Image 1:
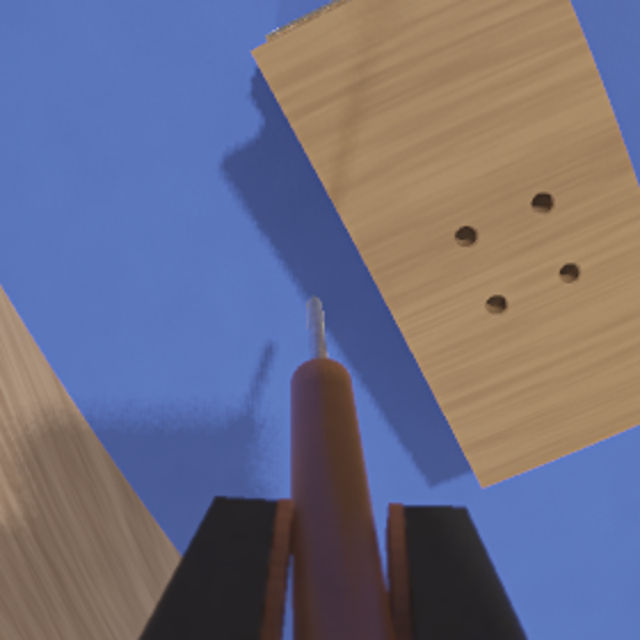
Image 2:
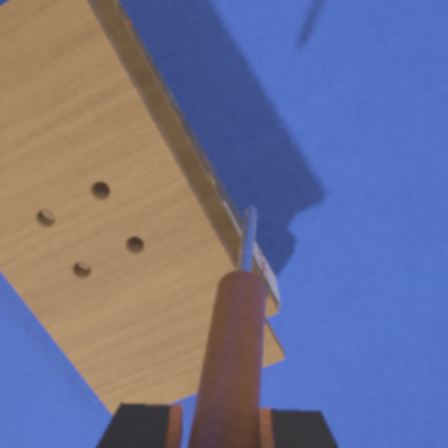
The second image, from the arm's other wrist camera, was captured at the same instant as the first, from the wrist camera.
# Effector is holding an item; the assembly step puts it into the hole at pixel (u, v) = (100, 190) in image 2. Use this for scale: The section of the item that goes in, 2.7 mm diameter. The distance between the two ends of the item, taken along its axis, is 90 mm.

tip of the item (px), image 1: (313, 296)
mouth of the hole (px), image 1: (496, 305)
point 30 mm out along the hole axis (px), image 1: (529, 393)
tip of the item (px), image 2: (252, 204)
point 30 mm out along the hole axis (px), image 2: (66, 248)
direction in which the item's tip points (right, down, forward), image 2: [0.10, -0.54, 0.83]
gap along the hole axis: 1.7 mm
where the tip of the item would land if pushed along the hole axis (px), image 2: (251, 201)
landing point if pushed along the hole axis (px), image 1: (314, 292)

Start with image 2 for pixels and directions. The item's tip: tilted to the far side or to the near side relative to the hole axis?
near side

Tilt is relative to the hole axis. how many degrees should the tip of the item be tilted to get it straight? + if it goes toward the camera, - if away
-5°

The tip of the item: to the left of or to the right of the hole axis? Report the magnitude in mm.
right, 33.4 mm

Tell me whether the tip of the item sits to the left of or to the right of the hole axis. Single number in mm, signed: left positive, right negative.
-33.4

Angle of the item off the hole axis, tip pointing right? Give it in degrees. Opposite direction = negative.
3

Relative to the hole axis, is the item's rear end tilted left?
yes

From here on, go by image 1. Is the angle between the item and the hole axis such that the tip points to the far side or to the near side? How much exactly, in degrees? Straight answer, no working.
far side, 3 degrees

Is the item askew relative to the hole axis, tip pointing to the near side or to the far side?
far side
